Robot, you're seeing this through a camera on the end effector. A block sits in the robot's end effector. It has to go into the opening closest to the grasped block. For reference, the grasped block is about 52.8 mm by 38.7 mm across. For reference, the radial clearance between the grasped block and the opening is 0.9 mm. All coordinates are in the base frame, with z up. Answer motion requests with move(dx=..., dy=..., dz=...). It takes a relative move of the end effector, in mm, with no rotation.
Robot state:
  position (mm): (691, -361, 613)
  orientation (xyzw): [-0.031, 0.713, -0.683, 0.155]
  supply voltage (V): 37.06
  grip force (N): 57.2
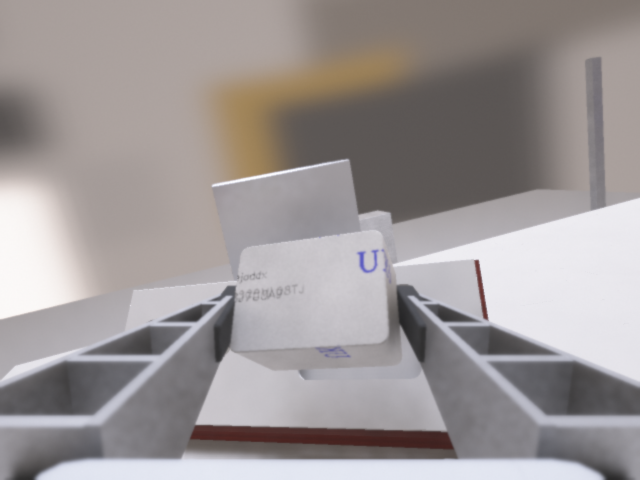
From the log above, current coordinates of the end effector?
(691, -361, 613)
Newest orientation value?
[-0.031, 0.713, -0.683, 0.155]
